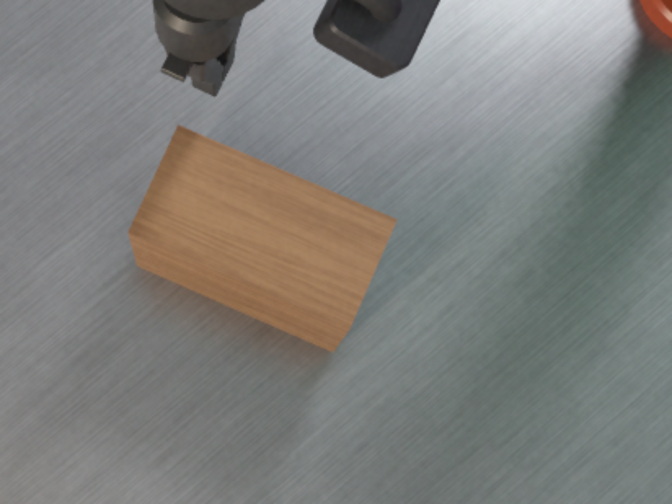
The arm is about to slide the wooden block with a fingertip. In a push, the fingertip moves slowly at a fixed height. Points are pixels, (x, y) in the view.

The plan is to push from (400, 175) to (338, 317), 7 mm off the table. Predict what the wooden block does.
It slides, and turns clockwise by about 45° (seen from above).

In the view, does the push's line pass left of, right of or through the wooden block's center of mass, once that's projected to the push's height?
Right of it

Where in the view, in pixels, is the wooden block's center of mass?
(259, 244)

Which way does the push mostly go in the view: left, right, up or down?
down
